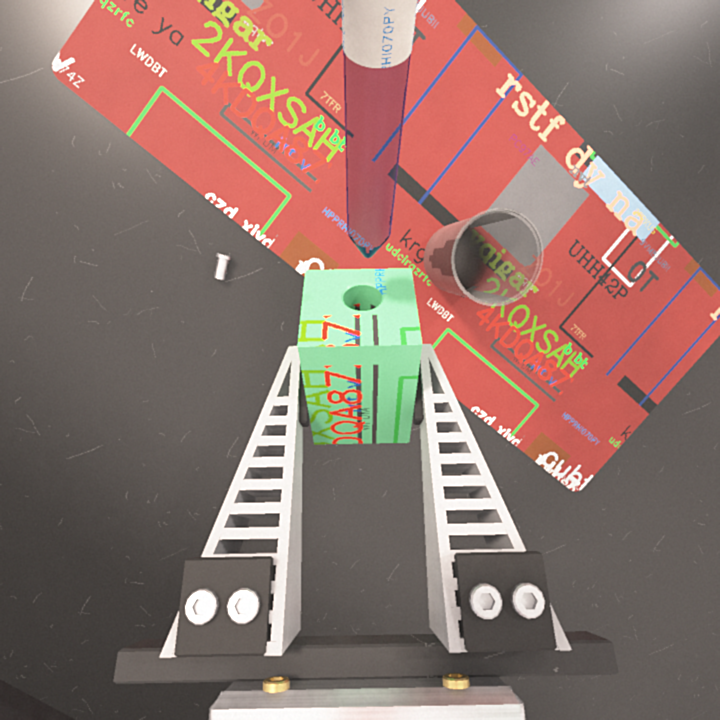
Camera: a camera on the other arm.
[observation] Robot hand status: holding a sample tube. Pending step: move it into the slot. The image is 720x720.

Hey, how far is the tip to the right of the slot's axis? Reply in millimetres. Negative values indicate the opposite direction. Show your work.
Tip at (368,254), slot at (362,296)
Gap along the axis ≈ 12.5 mm
Pushed straight in, it lands at (367,298)
Its miss has a component of 5.3 px to the right
Scale that way ≈ 4.21 px/mm
Offset = 5.3 / 4.21 = 1.3 mm
=> +1.3
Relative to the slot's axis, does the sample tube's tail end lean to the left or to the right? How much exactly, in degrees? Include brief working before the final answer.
Tip at (368,254)
30 mm back along its center line: (373,135)
If it were straight, that would be at (368,103)
The difference has a component of 4.6 px to the right
At about 6.23 px/mm, that's 4.6 / 6.23 = 0.7 mm
Its tail end leans asin(0.7 / 30) = 1° that way, so its tip points to the left
=> right, 1°
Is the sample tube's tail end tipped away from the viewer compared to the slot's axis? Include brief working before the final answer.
If it were straight, the sample tube would be seen about 54° from end-on
It's seen about 37° from end-on
Its tail end leans 54 - 37 = 17° toward the viewer, so its tip points away from the viewer
=> no
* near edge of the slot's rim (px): (362,309)
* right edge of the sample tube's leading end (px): (373,254)
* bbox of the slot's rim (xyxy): [342, 283, 382, 309]
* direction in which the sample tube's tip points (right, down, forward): [-0.01, 0.40, 0.92]
